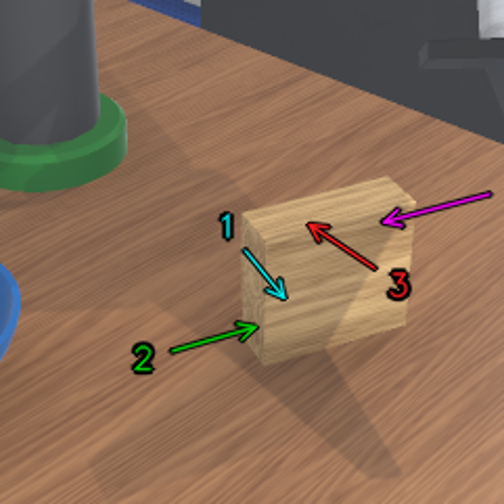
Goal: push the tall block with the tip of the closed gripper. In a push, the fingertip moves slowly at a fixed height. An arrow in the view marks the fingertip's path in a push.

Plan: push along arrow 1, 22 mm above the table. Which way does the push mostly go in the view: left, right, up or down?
down

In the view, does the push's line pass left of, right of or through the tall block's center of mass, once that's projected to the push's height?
Left of it

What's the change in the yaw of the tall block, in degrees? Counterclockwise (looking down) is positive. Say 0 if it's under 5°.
16
